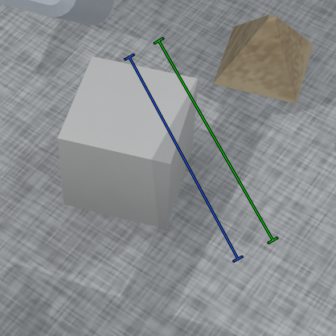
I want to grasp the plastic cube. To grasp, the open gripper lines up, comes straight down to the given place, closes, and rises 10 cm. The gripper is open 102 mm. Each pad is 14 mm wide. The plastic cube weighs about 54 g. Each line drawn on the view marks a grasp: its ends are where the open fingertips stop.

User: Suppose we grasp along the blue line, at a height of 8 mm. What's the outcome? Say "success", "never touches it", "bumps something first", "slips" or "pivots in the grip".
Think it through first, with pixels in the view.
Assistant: Open fingertips: [129, 57] and [237, 258]
Way in: clear.
The fingers overlap it by 31 mm from their tips.
They meet a corner or a slope.
That's too steep for friction to hold.
Answer: slips
